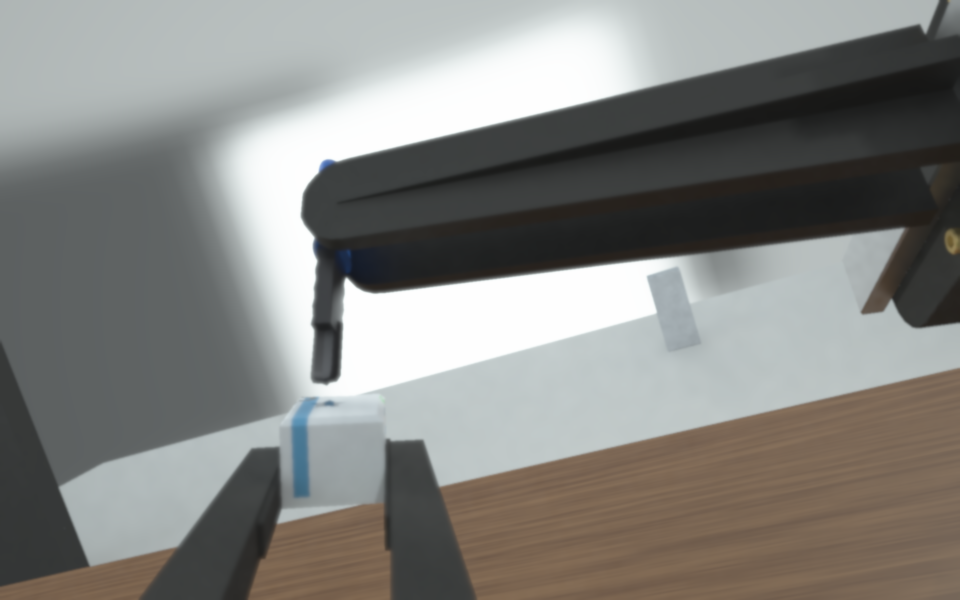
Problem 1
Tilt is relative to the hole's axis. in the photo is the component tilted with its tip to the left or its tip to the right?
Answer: left
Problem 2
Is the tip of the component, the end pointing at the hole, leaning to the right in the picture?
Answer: No
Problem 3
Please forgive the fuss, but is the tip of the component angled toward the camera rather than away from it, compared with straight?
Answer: Yes
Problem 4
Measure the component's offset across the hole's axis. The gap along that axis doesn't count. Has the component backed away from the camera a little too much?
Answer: No
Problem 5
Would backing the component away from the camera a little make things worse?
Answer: No
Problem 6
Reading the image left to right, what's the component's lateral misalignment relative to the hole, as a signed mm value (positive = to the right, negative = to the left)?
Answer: -1 mm
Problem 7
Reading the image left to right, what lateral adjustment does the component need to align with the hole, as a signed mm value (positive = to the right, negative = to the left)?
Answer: +1 mm
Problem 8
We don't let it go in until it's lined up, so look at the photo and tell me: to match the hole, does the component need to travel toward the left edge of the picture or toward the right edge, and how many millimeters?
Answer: Toward the right edge, 1 mm
